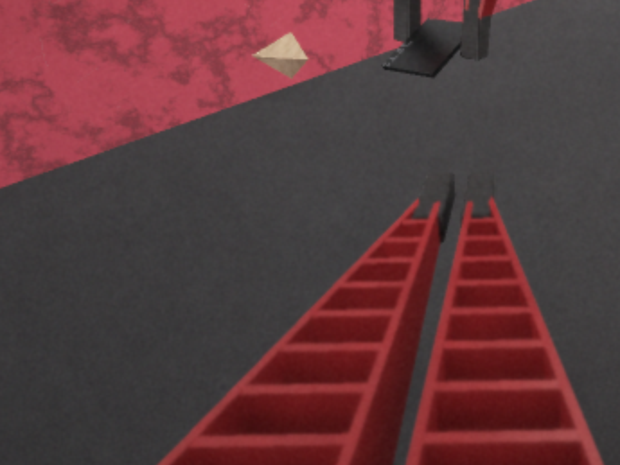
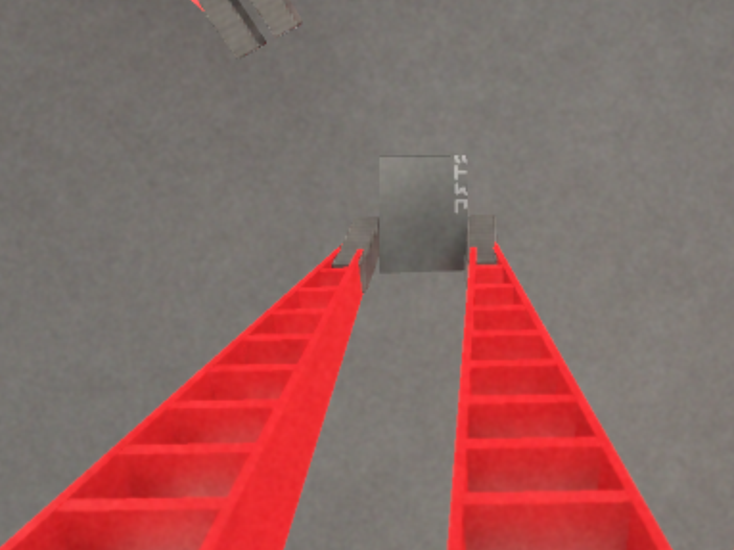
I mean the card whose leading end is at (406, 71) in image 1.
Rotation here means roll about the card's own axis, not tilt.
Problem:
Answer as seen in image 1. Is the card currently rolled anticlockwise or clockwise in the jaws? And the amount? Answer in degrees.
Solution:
anticlockwise, 7 degrees
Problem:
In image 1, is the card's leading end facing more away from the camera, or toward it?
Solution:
toward
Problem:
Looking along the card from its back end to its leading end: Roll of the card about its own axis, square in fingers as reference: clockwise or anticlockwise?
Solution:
clockwise
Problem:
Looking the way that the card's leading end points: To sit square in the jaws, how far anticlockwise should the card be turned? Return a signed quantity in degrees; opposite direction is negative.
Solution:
7
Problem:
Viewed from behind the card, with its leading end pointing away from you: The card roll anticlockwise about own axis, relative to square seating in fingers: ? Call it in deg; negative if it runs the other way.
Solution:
-7
